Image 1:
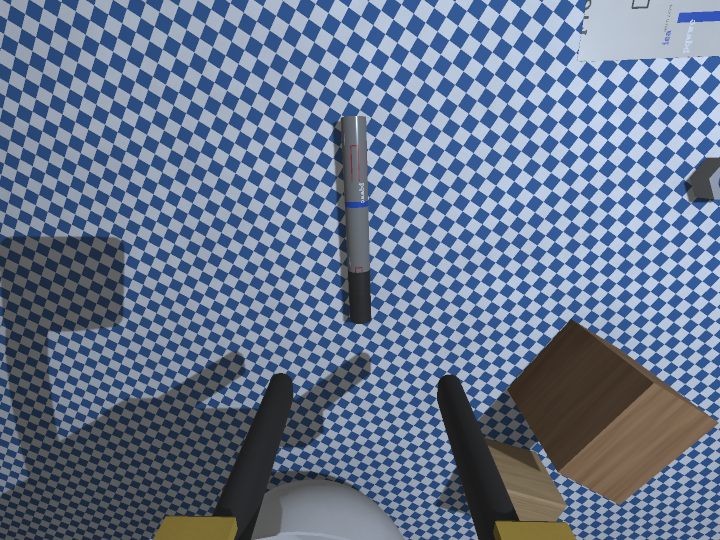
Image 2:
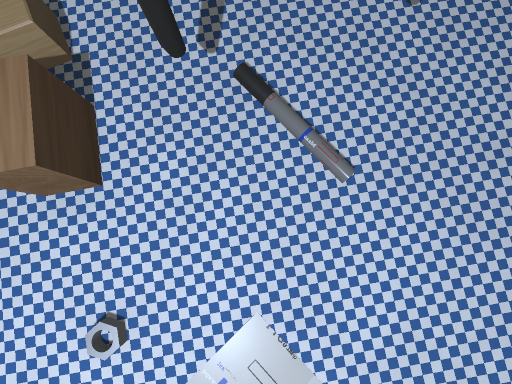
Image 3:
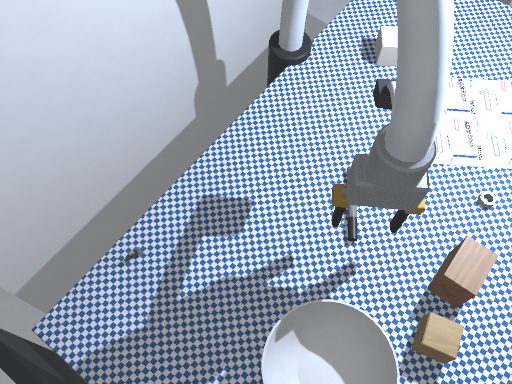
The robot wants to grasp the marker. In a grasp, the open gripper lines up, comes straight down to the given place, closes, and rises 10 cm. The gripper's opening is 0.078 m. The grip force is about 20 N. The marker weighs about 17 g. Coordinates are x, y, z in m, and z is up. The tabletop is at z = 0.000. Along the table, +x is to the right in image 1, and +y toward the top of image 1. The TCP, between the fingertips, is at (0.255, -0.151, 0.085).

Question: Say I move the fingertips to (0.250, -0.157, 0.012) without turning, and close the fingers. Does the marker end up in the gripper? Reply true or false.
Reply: false

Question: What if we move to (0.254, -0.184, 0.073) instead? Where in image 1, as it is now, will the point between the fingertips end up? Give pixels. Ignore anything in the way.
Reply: (362, 422)

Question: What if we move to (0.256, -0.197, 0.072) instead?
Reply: (366, 437)

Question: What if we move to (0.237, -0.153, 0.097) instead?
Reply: (329, 408)

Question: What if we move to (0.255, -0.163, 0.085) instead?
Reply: (364, 407)
